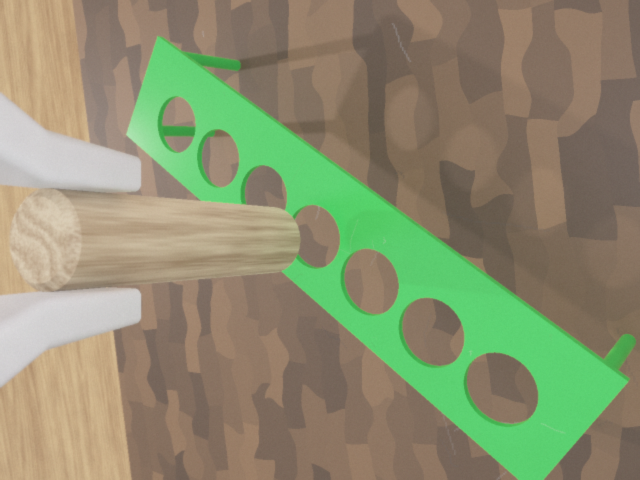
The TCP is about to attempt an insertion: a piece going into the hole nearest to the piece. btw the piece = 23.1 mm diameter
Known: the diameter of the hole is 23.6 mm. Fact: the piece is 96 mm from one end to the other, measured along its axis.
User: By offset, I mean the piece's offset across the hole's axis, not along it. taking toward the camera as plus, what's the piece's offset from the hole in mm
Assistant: -7 mm
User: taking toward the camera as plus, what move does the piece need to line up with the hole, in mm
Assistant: +7 mm
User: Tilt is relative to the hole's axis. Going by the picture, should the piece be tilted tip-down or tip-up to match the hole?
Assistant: tip-up
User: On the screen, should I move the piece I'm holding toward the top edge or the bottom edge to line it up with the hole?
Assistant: bottom
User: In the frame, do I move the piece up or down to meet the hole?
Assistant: down
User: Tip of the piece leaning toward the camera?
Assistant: No
